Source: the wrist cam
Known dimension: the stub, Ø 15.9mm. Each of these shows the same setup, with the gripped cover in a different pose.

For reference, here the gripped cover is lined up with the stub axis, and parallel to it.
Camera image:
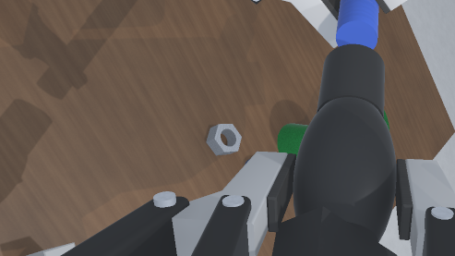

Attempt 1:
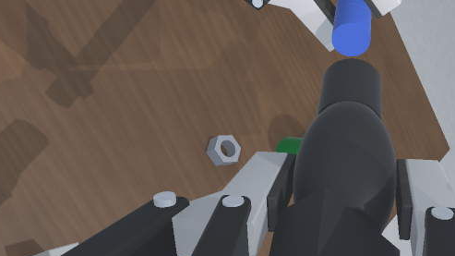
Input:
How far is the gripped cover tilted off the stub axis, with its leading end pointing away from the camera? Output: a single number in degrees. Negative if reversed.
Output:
6

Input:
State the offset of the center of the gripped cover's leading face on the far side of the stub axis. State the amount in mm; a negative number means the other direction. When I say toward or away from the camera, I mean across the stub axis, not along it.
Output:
-0.3

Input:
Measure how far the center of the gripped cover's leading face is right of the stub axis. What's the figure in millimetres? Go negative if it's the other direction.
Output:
1.9

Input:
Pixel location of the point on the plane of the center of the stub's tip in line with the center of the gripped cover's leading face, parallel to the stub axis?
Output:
(355, 40)
